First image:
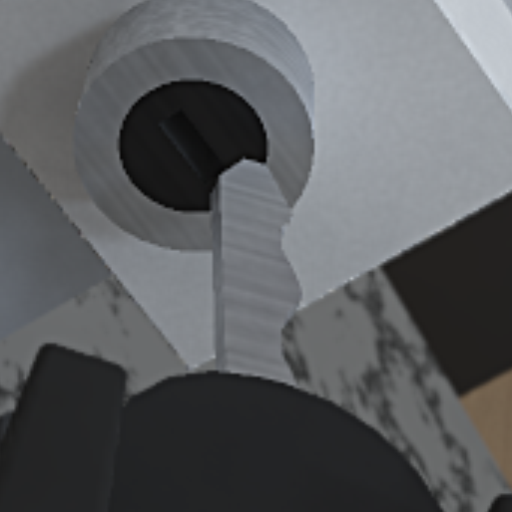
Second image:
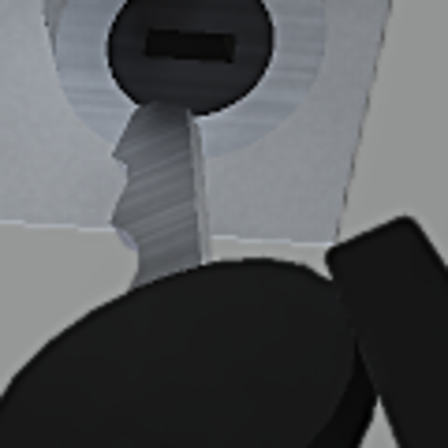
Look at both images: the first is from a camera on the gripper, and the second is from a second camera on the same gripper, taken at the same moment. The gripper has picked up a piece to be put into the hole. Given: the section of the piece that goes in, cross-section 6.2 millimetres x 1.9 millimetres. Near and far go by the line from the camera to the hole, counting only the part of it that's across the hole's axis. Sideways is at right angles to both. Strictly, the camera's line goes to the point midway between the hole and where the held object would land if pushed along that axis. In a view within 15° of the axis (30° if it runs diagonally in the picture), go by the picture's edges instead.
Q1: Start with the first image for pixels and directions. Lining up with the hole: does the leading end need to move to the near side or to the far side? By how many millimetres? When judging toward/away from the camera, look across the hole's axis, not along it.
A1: far side, 1 mm
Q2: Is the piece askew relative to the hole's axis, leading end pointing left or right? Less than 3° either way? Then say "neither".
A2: left
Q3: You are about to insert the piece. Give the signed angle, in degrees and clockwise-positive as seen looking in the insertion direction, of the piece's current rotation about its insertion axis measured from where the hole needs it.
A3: -35.1°
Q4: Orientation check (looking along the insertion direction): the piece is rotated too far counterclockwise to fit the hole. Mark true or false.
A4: True
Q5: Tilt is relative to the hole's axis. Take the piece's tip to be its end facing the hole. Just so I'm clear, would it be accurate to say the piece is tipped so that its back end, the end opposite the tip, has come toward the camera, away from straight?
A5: No
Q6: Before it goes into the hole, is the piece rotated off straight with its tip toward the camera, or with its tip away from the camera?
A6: It's rotated with its tip toward the camera.
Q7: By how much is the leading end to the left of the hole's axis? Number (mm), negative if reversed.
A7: -5
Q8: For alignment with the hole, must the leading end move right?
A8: no
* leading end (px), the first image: [251, 171]
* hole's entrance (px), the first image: [193, 146]
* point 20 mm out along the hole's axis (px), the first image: [172, 301]
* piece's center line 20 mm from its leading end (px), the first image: [262, 358]
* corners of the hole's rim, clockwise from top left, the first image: [158, 123], [181, 109], [227, 170], [204, 183]
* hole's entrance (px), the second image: [190, 45]
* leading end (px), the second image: [152, 114]
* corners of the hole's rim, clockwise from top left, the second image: [147, 28], [237, 34], [232, 62], [143, 56]
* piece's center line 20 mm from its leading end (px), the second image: [161, 268]
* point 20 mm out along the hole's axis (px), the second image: [243, 189]
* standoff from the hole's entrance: 4 mm
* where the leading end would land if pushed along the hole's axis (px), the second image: [145, 91]
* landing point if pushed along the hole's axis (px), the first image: [252, 147]
